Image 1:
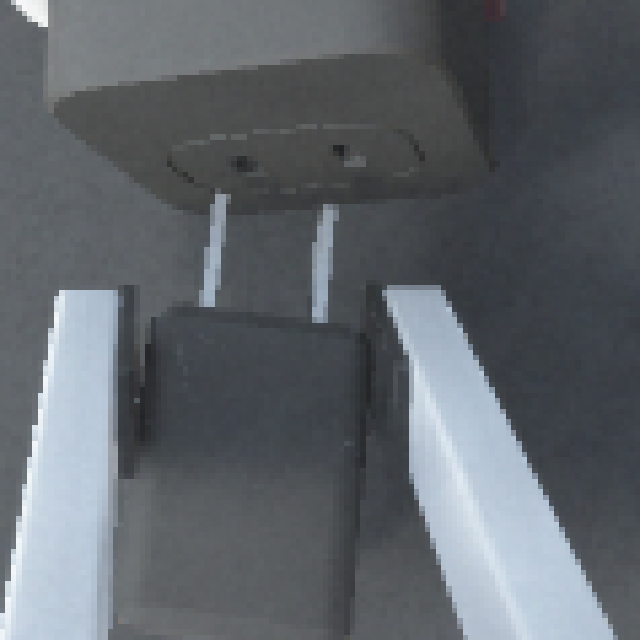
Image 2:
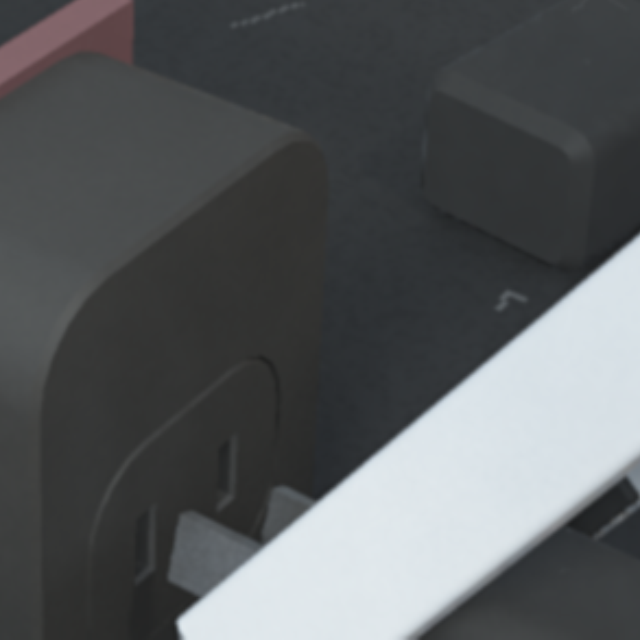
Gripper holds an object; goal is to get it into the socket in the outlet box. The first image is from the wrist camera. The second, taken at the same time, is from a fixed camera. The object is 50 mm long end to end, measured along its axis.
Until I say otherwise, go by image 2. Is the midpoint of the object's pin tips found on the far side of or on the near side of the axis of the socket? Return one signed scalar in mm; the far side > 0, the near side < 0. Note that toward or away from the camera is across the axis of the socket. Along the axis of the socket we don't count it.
-3
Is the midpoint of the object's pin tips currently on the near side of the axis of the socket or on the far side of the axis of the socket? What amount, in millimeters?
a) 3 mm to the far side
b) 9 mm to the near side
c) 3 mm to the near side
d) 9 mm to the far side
c
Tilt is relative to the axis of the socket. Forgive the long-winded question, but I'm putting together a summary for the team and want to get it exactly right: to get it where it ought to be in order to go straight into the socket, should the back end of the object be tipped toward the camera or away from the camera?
Away
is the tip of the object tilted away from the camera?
yes
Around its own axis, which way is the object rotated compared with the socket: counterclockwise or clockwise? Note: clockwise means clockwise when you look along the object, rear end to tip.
clockwise
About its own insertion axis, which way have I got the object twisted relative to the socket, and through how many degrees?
Clockwise, through 19 degrees.
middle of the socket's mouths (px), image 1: [296, 160]
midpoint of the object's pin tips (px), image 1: [274, 204]
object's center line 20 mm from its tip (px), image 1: [255, 369]
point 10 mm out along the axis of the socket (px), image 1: [299, 241]
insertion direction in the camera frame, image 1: [-0.01, -0.95, 0.32]
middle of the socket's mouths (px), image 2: [186, 508]
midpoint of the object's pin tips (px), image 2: [223, 530]
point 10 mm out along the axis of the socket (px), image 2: [277, 550]
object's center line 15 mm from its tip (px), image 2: [352, 594]
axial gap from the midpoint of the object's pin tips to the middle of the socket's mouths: 6 mm
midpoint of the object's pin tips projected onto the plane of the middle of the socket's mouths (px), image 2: [171, 506]
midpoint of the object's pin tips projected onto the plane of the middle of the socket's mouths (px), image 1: [272, 158]
